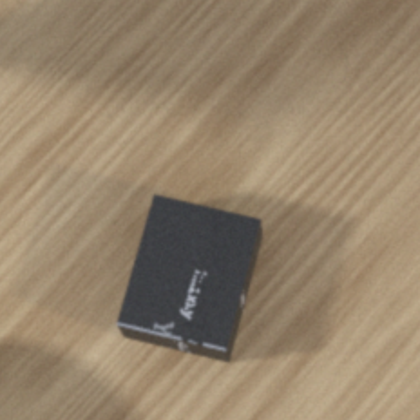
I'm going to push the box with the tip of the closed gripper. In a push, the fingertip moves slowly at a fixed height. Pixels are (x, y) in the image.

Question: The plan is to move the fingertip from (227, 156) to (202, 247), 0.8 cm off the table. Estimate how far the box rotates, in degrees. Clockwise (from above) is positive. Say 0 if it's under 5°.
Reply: 0
